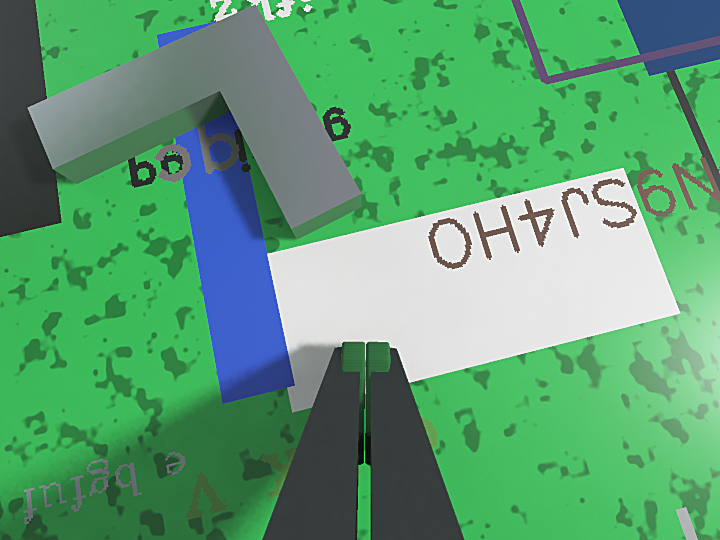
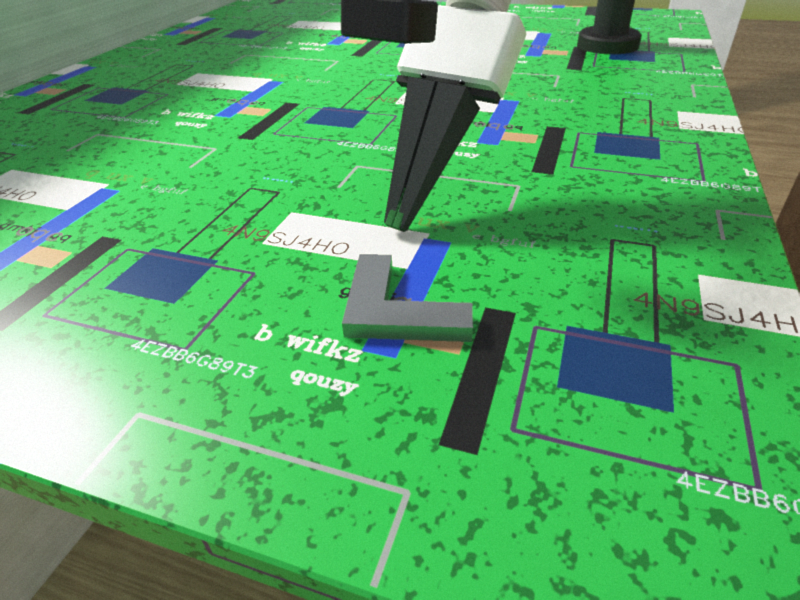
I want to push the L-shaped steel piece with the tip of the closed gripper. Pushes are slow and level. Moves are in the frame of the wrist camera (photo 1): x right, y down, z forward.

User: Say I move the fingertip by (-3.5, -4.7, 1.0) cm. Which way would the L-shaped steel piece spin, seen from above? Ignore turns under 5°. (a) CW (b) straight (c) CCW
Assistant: b
